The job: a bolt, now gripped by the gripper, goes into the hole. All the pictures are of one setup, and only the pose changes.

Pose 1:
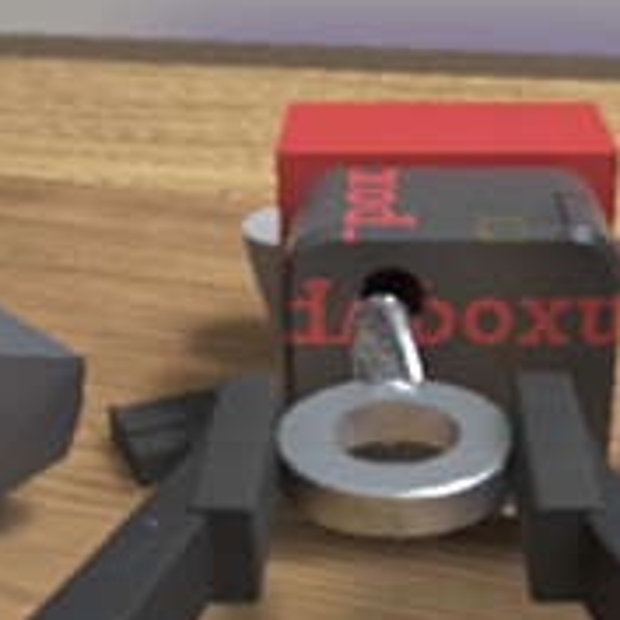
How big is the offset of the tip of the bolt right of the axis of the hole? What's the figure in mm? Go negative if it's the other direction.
-1.7
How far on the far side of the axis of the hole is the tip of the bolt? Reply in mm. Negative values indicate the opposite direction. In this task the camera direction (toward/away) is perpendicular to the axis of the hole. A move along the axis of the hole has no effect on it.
-0.6
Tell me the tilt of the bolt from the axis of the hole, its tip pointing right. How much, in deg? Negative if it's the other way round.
-3
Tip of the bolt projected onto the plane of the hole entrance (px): (381, 297)
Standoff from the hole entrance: 10.6 mm

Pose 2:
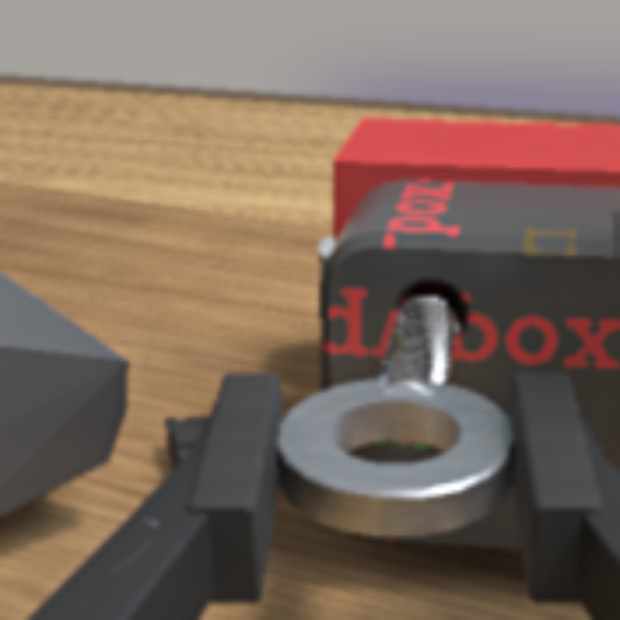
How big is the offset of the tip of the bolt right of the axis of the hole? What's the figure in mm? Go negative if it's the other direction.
-0.4
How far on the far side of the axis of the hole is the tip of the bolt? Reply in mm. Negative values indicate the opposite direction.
1.4
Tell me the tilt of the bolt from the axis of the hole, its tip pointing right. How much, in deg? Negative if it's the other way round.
-1
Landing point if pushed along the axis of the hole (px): (427, 321)
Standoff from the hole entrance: 1.3 mm

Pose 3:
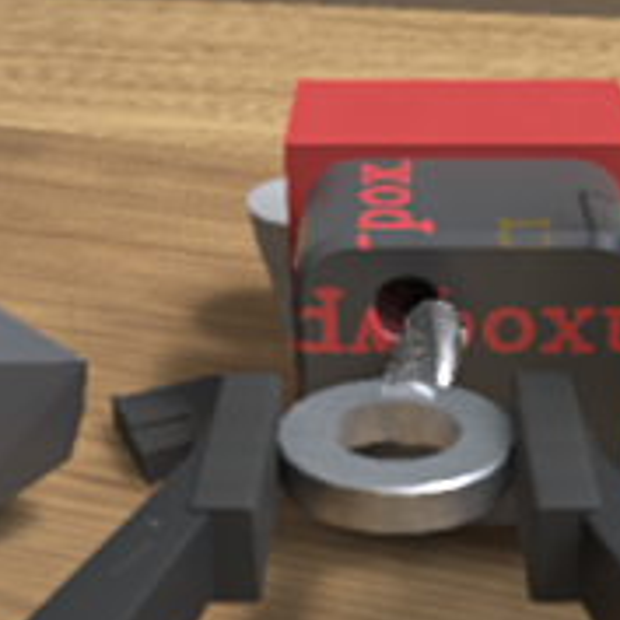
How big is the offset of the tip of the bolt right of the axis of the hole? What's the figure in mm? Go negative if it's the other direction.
4.3
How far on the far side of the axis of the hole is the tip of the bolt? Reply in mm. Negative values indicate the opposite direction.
3.0
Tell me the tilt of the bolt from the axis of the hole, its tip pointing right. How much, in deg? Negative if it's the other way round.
9
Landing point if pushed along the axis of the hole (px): (436, 326)
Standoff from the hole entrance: 1.1 mm

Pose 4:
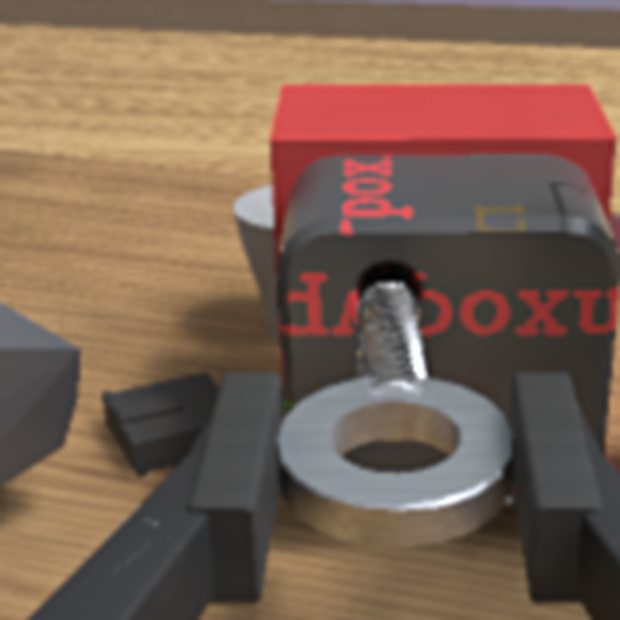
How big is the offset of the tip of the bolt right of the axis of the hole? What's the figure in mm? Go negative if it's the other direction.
-0.2
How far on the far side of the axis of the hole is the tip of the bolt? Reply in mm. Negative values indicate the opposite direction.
-2.1
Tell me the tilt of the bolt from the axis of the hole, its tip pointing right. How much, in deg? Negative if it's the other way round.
-1
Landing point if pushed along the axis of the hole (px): (387, 281)
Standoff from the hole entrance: 10.7 mm
